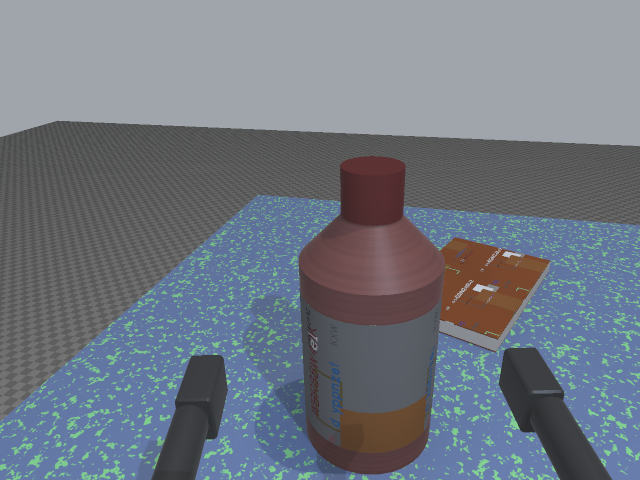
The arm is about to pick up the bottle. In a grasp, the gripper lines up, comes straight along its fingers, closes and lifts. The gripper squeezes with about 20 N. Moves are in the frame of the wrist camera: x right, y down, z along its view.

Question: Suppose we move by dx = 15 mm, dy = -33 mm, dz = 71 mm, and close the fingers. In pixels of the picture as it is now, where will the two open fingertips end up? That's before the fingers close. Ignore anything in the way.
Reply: (294, 245) and (473, 240)

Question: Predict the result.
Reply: The fingers miss it, and close on air.
